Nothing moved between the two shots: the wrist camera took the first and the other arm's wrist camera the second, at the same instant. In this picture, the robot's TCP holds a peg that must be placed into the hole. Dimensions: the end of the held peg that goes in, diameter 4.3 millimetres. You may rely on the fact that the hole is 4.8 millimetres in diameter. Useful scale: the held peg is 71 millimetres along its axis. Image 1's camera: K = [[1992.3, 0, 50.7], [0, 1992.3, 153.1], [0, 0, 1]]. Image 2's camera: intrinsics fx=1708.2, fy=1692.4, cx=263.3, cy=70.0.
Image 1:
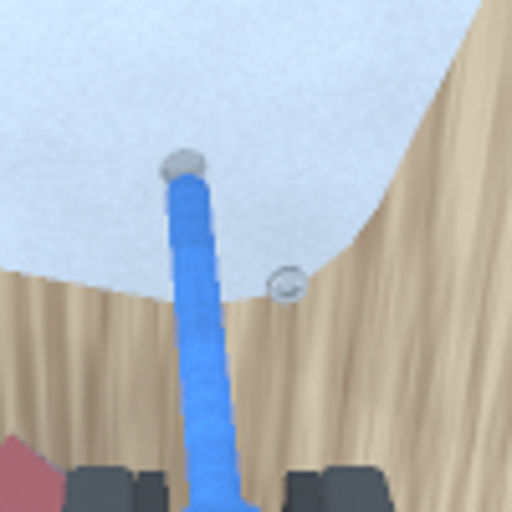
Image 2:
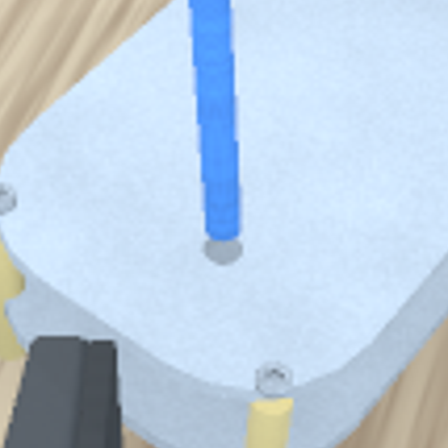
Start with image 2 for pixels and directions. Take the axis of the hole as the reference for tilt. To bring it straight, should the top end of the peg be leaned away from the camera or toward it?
Lean it 2 degrees toward the camera.
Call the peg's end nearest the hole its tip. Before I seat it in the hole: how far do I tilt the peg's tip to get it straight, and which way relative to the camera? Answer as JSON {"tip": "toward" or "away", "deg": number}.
{"tip": "away", "deg": 2}
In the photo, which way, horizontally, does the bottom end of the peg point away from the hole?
Right
